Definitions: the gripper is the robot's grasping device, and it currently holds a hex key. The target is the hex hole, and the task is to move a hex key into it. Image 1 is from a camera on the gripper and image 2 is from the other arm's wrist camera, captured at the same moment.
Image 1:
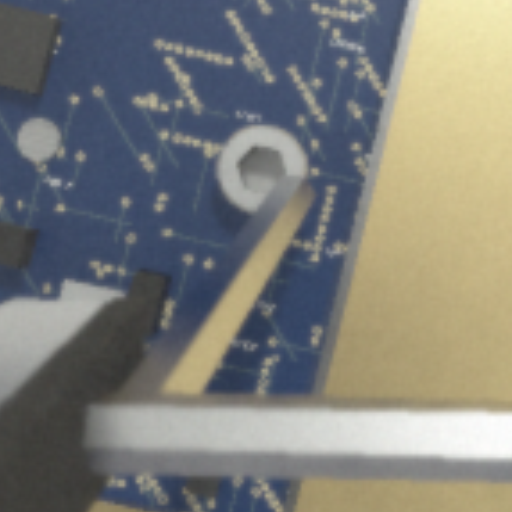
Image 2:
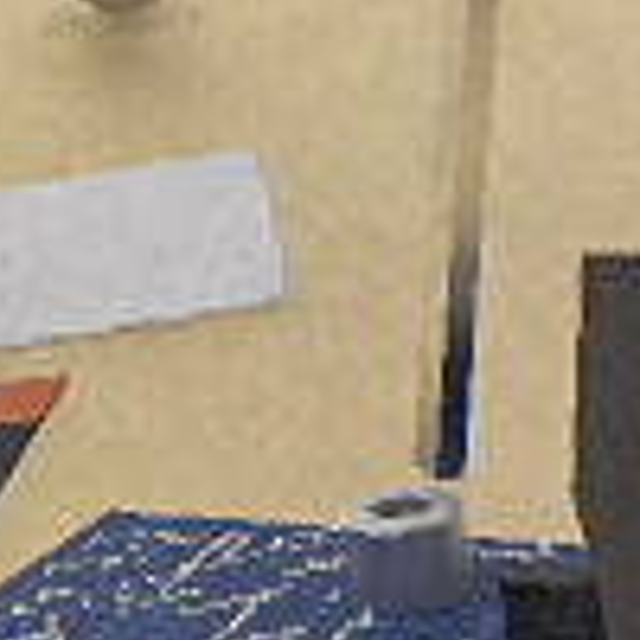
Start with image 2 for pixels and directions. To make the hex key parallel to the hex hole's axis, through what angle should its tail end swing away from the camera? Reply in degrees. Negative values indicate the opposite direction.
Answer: 9
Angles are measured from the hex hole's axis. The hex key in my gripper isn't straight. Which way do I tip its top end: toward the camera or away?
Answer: Away from the camera.
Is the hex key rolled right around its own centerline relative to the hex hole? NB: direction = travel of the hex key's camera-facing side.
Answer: yes
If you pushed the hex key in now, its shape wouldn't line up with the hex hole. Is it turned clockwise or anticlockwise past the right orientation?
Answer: It's turned anticlockwise past it.
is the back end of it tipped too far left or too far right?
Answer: right
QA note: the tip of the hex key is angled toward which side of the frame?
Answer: Left
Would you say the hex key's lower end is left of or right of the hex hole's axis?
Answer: right
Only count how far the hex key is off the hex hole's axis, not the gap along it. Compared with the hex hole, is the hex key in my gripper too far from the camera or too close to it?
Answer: It's too far from the camera.
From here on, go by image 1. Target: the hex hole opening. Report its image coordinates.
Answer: (261, 169)
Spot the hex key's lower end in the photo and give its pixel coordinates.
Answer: (293, 194)
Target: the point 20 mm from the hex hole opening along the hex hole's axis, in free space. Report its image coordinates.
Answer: (247, 162)
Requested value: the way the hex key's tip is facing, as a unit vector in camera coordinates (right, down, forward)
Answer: [0.01, -0.17, 0.98]
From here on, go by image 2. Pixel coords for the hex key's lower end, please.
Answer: (442, 468)
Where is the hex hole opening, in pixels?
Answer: (400, 505)
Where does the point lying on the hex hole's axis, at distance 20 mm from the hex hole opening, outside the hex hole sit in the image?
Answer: (366, 277)
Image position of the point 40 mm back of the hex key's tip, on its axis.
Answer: (472, 25)
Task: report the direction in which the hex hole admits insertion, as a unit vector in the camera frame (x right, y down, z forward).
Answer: [0.15, 0.98, 0.15]
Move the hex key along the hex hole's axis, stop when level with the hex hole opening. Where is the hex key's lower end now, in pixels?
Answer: (445, 487)
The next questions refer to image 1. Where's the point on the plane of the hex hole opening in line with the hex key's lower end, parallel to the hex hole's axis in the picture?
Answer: (294, 194)
